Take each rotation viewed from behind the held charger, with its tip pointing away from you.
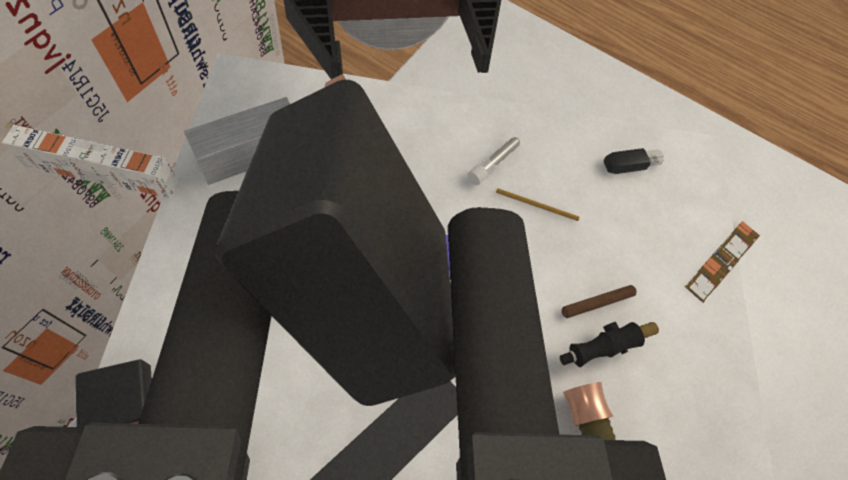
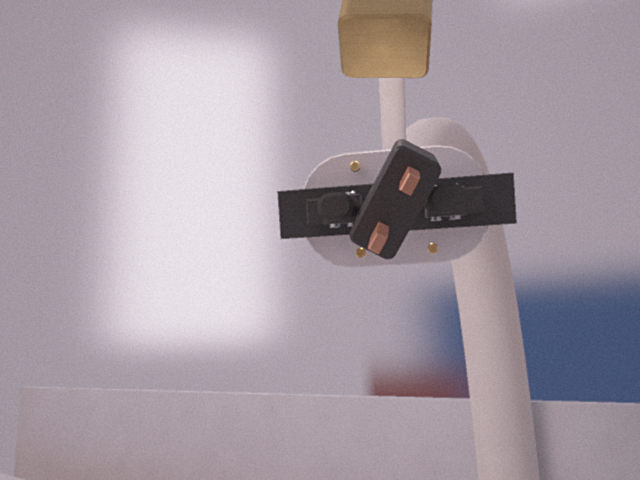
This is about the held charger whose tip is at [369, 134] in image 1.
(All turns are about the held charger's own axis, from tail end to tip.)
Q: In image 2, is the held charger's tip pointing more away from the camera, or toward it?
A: toward
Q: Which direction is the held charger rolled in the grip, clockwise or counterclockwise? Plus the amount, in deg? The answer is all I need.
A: counterclockwise, 32°
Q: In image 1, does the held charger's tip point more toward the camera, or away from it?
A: away
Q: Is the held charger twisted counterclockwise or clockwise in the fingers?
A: counterclockwise
